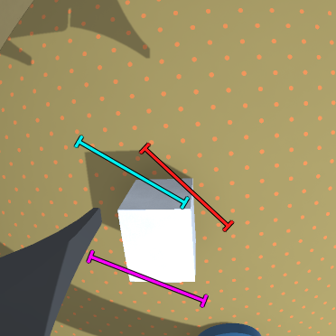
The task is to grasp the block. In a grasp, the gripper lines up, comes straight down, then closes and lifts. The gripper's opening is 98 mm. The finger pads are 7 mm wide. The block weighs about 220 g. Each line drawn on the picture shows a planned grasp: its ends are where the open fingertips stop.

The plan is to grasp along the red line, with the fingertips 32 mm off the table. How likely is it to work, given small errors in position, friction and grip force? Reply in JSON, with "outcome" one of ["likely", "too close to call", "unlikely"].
{"outcome": "unlikely"}
